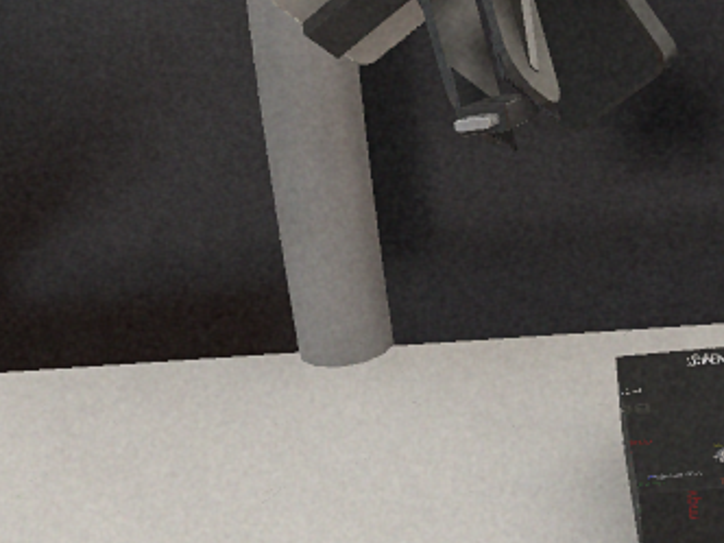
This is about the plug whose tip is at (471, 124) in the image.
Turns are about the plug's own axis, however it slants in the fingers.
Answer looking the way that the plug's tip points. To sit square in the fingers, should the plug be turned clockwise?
Yes
